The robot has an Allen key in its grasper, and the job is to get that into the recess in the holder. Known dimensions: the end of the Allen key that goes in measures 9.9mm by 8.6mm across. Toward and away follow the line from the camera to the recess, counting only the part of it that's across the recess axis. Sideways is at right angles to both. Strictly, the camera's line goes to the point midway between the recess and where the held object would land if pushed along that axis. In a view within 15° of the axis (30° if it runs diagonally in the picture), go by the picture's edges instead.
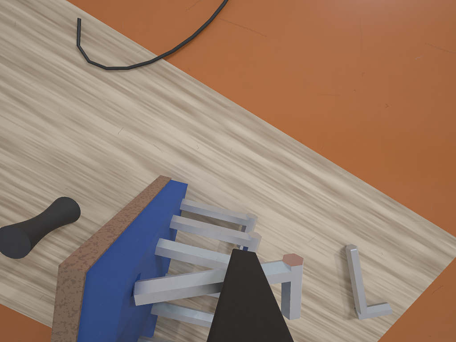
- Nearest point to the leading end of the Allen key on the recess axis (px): [139, 285]
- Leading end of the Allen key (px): [135, 292]

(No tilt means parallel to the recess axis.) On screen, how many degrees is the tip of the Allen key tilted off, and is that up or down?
20°, down

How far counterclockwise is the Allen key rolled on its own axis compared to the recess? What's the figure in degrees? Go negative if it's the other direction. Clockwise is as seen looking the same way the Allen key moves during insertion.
+1
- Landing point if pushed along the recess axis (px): [131, 292]
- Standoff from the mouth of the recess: 1 mm
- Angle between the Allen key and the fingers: 101 degrees
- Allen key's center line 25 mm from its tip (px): [197, 283]

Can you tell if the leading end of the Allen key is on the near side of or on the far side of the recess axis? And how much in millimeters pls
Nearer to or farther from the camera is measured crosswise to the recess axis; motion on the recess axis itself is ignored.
Unclear from this view: probably between 6 mm to the near side and 4 mm to the far side. A closer look or another angle would help.
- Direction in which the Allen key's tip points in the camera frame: [-0.99, 0.09, -0.15]

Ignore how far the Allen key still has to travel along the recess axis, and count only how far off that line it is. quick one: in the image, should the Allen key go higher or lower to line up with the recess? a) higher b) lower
a

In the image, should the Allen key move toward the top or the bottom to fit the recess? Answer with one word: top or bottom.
top
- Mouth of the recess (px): [136, 284]
